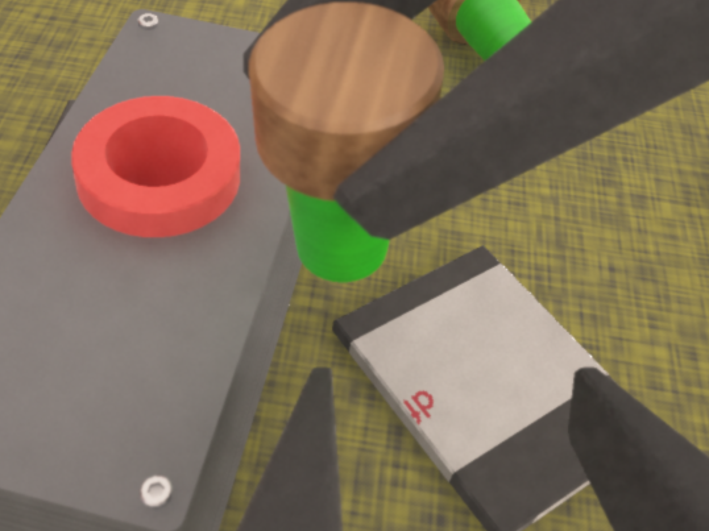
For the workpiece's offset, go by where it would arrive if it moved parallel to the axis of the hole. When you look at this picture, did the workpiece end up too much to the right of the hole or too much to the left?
right
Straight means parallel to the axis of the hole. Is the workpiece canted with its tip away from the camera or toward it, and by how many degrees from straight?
Tip away from the camera, 2°
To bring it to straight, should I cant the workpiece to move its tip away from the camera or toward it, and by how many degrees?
Tip toward the camera, 2°
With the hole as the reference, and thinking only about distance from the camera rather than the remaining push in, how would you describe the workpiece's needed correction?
Further from the camera
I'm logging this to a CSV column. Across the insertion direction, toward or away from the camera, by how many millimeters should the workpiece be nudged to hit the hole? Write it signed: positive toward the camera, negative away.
-26.6
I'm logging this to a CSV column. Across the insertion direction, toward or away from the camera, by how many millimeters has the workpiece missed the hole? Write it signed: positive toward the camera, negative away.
26.6
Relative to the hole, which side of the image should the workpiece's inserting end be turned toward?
Left
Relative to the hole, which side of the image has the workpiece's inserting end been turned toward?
Right
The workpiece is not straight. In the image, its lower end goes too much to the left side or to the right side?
right
